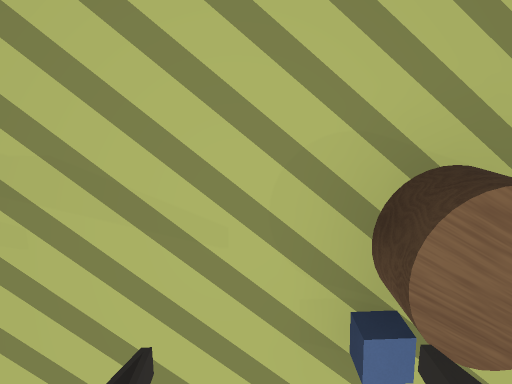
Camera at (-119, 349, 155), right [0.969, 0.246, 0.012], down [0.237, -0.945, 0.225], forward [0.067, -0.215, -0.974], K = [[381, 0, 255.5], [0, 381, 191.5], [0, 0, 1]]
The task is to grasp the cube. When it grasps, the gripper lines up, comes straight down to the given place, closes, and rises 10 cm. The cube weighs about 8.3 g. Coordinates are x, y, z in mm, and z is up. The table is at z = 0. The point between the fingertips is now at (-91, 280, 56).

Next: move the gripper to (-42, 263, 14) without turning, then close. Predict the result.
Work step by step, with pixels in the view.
Open fingertips: (285, 353) and (472, 351)
Their height above the table: 14 mm
Way in: clear.
The fingers overlap it by 7 mm from their tips.
Width at the pads: 20 mm
Once gripped, the pads press on it head-on.
Weight: about 8.3 g
Center of mass: (380, 346), 1 mm horizontally from the middle of where it's gripped
The pads can hold that.
Answer: It's held firmly, and lifts cleanly.
